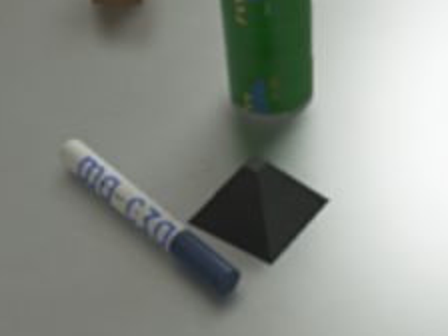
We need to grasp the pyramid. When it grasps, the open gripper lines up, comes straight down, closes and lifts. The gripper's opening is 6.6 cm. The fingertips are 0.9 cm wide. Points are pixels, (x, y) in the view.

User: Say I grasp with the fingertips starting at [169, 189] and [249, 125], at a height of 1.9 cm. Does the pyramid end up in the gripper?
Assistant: No
